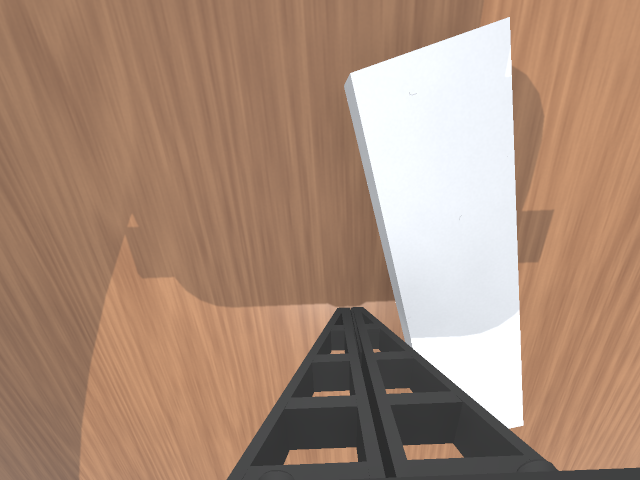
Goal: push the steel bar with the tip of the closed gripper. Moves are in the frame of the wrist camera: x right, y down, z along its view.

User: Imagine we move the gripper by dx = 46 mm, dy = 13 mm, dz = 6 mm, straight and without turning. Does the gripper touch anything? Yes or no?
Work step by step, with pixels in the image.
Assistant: Path of the gripper's tip: (350, 313) to (465, 341)
Height above the table: 6 mm to 6 mm
After 12 mm, a finger hits the steel bar at (409, 328).
Answer: Yes
